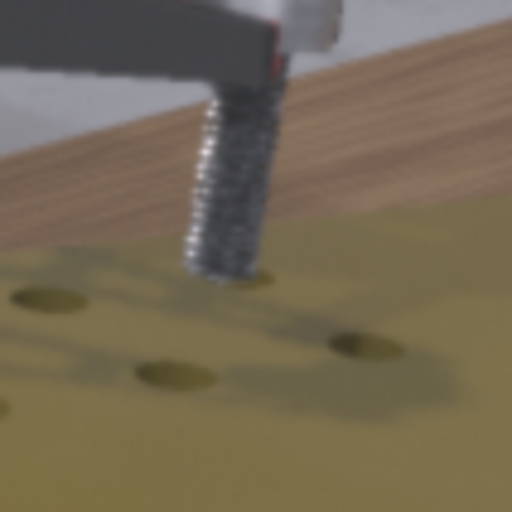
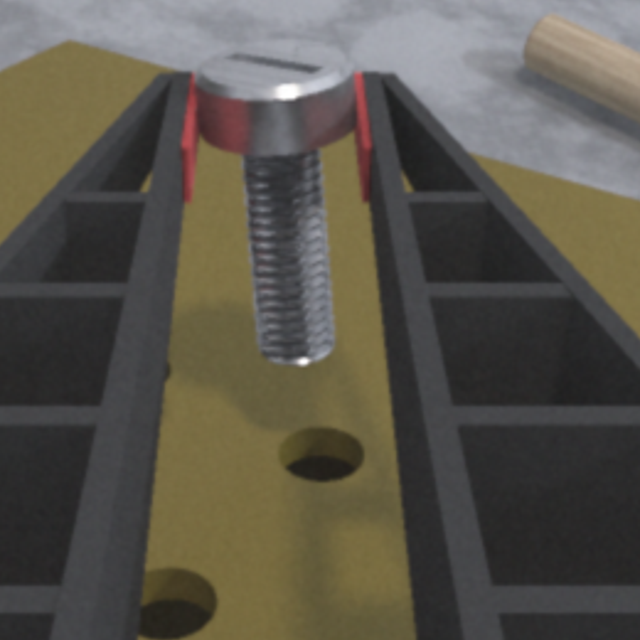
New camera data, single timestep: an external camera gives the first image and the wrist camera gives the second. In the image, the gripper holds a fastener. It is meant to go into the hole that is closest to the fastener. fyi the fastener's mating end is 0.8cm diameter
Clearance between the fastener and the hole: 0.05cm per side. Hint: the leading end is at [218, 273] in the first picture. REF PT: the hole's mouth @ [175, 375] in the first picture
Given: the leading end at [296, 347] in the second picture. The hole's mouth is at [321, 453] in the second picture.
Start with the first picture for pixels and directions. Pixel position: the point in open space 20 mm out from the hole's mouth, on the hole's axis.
[188, 187]
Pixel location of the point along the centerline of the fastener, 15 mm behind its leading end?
[242, 129]
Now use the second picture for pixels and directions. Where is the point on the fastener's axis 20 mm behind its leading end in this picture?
[282, 167]
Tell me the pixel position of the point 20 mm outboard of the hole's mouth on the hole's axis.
[324, 287]
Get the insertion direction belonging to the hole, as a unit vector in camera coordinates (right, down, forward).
[0.00, 0.91, 0.41]
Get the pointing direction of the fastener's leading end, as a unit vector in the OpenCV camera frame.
[0.08, 0.93, 0.35]
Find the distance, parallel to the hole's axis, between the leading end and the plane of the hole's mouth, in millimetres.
11 mm
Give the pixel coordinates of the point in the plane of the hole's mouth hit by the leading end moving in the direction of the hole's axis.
[296, 435]
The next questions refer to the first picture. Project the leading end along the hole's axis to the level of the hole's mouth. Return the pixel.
[211, 374]
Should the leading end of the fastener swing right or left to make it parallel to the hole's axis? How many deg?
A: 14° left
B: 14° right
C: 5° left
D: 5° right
D
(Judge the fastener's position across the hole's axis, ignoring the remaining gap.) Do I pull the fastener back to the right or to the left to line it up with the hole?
left
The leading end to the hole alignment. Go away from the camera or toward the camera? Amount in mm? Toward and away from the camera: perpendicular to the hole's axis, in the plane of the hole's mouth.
1 mm toward
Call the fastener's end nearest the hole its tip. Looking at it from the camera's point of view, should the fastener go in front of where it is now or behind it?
front
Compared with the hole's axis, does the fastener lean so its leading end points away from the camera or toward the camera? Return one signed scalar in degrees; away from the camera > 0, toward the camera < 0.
-3
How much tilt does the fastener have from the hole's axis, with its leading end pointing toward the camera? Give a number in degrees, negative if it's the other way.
3
